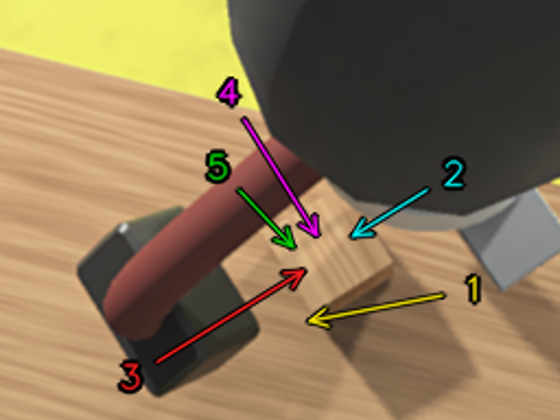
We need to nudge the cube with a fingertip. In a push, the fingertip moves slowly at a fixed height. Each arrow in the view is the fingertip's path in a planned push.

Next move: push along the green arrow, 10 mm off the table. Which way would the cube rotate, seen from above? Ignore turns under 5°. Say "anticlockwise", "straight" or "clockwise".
anticlockwise
